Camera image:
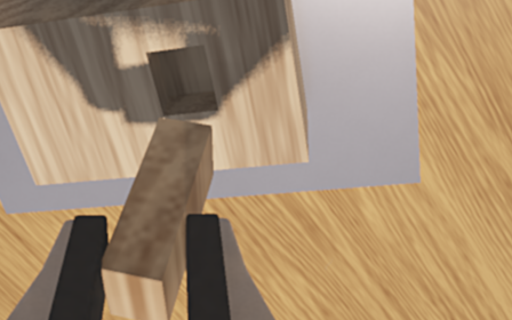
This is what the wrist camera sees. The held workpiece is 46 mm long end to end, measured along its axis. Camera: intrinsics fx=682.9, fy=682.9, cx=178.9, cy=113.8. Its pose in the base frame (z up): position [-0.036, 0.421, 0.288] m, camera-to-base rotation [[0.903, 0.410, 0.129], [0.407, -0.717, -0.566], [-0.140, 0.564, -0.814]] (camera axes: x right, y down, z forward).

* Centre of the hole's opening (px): [182, 81]
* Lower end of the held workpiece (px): [187, 145]
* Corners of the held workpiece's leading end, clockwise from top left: [159, 116], [212, 124], [214, 173], [165, 164]
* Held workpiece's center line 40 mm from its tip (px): [141, 277]
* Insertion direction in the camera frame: [0.14, -0.56, 0.81]
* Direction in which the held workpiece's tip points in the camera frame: [0.26, -0.69, 0.67]
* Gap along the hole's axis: 22.5 mm
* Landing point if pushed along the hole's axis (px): [197, 98]
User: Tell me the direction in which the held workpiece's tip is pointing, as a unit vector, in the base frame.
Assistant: [0.04, 0.22, -0.97]
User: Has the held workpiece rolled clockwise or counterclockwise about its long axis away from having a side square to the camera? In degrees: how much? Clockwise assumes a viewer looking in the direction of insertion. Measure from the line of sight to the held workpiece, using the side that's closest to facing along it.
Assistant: Counterclockwise, 16°
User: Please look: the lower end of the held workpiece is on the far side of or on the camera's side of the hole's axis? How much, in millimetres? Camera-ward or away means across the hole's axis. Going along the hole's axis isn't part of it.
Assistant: Far side, 4.2 mm
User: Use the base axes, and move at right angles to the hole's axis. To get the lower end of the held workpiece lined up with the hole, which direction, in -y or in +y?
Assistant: +y
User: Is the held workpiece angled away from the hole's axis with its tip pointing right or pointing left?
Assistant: Right
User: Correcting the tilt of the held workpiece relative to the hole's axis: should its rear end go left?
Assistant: No
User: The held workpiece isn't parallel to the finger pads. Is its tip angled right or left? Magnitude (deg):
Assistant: Right, 16°
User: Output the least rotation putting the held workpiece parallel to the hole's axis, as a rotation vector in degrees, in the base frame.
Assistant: [-13, 2, 0]
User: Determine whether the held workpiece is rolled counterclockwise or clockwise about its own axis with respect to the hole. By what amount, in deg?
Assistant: Clockwise, 11°
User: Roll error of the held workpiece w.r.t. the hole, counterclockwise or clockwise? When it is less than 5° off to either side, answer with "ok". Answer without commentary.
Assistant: Clockwise
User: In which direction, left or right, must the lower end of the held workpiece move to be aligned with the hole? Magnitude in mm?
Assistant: Left, 5.2 mm
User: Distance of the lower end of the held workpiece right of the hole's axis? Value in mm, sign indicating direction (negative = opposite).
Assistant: 5.2
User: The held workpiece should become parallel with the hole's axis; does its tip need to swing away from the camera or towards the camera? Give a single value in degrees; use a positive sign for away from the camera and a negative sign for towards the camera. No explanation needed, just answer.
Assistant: 12
